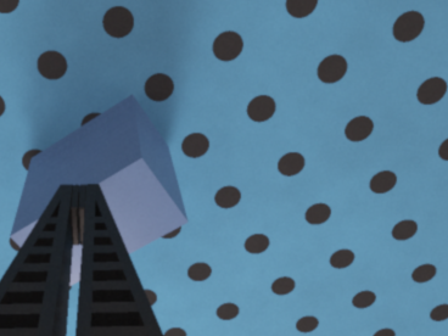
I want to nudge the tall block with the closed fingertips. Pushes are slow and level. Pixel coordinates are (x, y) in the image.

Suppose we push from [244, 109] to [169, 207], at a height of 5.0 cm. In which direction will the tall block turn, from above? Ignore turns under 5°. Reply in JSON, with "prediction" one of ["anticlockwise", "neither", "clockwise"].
{"prediction": "clockwise"}
